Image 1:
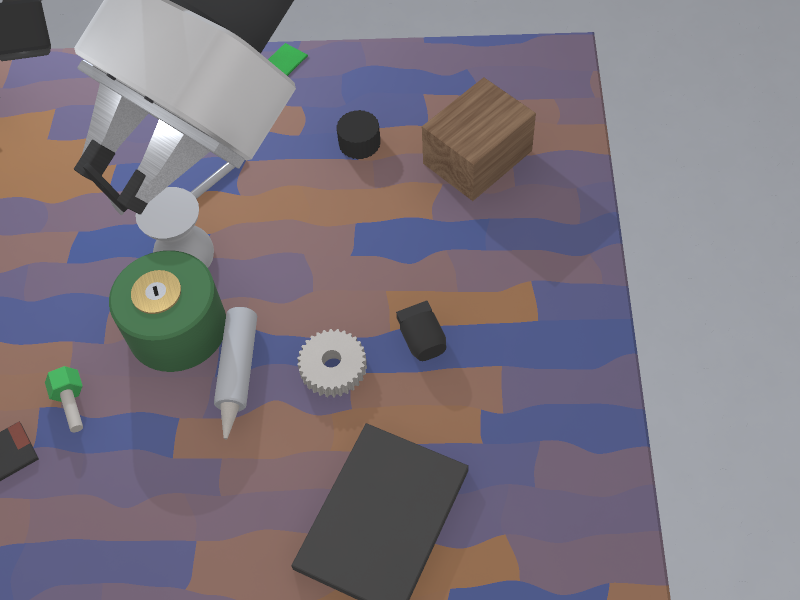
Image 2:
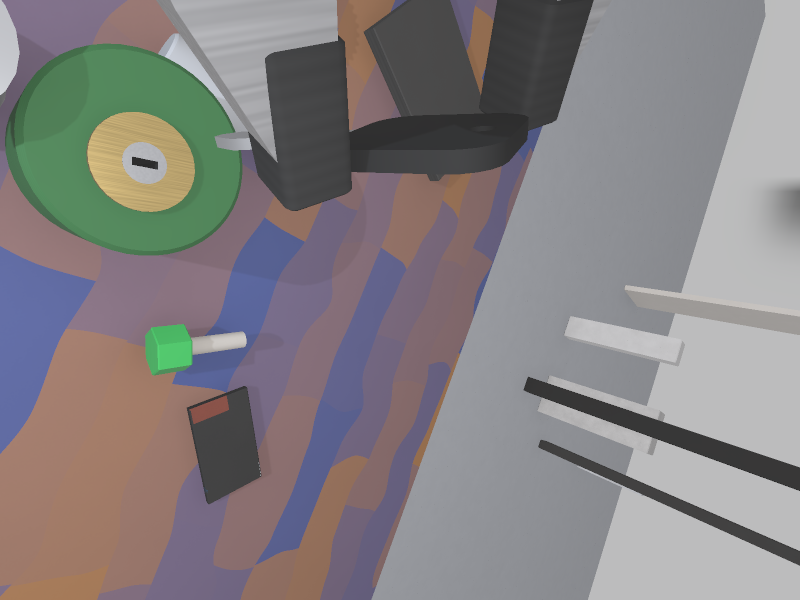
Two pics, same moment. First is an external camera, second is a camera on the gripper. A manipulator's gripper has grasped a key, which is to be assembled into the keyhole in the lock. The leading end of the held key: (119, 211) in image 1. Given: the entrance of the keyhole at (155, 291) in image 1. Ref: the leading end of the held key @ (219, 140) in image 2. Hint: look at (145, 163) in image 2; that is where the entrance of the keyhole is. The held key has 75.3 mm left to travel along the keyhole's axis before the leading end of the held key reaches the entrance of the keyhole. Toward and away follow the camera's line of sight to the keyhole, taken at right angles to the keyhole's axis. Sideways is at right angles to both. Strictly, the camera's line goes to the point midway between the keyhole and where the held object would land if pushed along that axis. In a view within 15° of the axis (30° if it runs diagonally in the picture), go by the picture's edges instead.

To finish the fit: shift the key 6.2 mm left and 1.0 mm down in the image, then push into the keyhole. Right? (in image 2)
No. That move goes the wrong way. Swing the key's tail end 21.8° left and 2.1° up in the image, pivoting on its leading end. Twist it 26.8° clockwise, as seen from its tail end. Shift the key 6.2 mm right and 1.0 mm down in the image. Then slide it straight in.
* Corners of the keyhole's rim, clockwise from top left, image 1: (152, 286), (156, 285), (159, 295), (154, 296)
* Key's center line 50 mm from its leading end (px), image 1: (103, 184)
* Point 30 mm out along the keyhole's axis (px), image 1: (143, 264)
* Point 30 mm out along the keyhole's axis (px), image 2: (176, 158)
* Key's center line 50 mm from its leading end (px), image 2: (471, 139)
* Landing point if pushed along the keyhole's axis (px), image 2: (122, 159)
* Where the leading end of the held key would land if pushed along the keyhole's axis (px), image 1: (153, 283)
